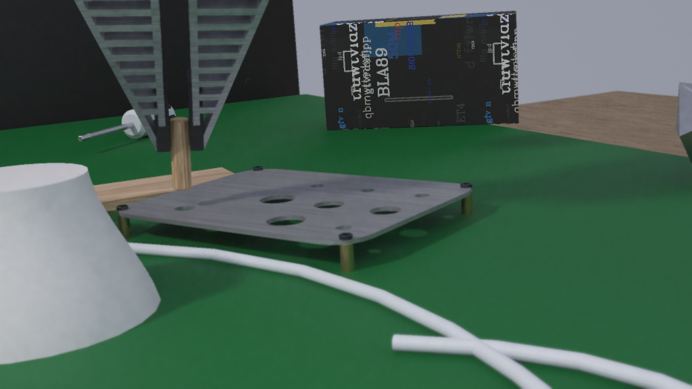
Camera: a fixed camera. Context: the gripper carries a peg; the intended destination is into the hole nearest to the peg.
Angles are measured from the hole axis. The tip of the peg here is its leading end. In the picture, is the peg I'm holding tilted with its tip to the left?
Yes

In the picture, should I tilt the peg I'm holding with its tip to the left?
No

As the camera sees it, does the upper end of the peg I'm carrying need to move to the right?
No
